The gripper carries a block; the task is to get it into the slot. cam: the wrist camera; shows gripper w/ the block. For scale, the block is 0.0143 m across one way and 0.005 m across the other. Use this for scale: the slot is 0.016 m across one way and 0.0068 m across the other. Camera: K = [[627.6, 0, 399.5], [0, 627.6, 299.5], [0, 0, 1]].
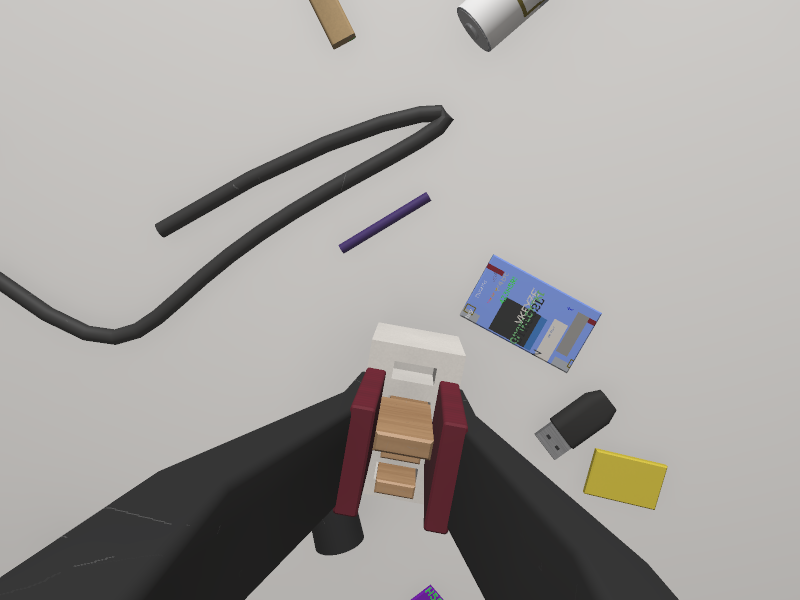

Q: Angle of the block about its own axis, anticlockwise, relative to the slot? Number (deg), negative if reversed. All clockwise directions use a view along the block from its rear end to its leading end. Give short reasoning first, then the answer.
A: Across its leading end, its midline runs from (382, 404) to (426, 412)
Matched to the slot, that would run from (382, 404) to (426, 412)
So it's rolled about 0°
Answer: 0

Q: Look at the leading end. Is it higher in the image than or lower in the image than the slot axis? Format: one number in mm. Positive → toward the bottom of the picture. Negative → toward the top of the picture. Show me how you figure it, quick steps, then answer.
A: Leading end at (404, 408), slot at (414, 373)
Gap along the axis ≈ 50.4 mm
Pushed straight in, it lands at (407, 369)
Its miss has a component of 4.3 px toward the top of the picture
Scale that way ≈ 2.63 px/mm
Offset = 4.3 / 2.63 = 1.6 mm
Answer: -1.6
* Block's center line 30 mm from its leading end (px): (403, 443)
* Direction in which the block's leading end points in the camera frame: [0.02, -0.12, 0.99]
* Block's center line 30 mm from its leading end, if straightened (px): (402, 443)
